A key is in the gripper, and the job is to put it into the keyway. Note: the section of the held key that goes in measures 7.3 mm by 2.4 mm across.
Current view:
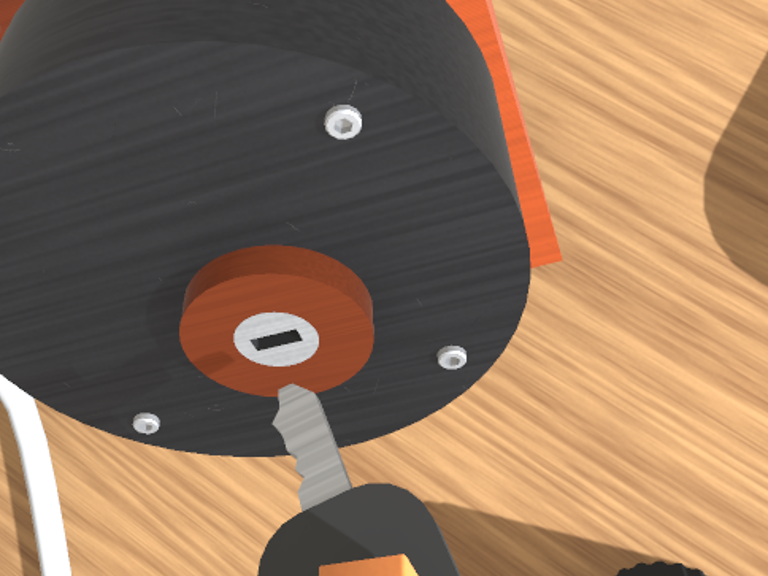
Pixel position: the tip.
[288, 390]
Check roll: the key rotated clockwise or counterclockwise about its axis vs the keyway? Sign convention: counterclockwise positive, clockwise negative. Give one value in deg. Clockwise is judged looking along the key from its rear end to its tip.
-1
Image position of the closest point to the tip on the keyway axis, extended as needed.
[272, 396]
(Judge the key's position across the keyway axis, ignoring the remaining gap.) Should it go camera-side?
No.
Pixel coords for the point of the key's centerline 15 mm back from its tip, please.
[320, 480]
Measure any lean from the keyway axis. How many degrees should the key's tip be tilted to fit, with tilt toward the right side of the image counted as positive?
19°
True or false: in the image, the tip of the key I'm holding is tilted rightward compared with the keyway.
False
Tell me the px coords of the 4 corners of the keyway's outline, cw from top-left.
[249, 339], [296, 328], [303, 340], [257, 351]
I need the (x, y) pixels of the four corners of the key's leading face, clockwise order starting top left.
[278, 389], [291, 383], [297, 390], [284, 397]
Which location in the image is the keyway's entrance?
[276, 340]
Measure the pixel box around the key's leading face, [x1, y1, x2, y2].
[278, 383, 297, 397]
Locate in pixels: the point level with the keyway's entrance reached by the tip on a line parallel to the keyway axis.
[290, 333]
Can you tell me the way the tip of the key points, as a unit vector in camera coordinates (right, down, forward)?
[-0.30, -0.68, 0.67]
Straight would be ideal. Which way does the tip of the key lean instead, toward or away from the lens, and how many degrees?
Toward the lens, 2°
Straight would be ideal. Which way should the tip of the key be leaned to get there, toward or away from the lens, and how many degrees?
Away from the lens, 2°
